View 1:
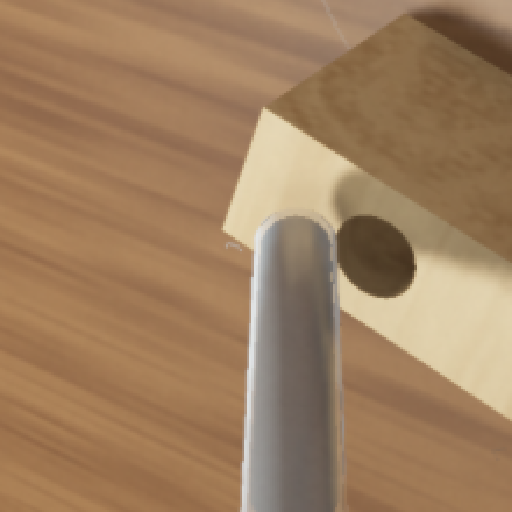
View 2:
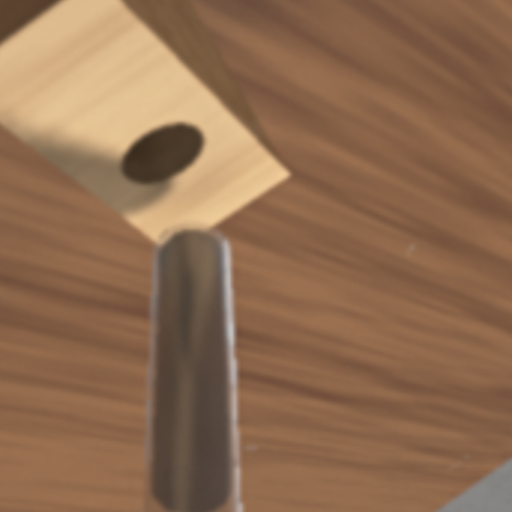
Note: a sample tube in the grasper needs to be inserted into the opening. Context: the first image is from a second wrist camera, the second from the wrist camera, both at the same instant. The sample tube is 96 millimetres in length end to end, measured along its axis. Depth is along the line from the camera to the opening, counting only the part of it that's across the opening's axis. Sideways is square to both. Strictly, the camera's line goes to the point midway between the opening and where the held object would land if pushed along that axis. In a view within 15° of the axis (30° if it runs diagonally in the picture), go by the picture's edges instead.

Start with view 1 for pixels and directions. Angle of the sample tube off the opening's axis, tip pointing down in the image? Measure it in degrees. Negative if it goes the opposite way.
-25

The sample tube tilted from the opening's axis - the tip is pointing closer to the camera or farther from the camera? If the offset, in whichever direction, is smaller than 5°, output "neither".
farther

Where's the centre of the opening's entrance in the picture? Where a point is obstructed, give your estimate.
[374, 257]

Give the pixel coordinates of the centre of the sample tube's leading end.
[295, 239]

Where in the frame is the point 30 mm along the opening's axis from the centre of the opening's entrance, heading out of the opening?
[267, 354]

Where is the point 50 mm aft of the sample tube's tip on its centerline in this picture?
[294, 478]

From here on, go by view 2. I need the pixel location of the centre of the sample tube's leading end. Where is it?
[191, 250]

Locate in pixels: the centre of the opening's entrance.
[163, 154]

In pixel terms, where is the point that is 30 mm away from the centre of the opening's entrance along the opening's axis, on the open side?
[240, 307]

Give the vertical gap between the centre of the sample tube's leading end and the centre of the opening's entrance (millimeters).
12.3 mm

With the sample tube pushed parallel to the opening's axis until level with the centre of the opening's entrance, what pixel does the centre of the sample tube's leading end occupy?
[162, 191]

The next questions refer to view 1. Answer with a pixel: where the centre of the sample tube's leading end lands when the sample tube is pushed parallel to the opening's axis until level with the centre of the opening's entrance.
[338, 204]
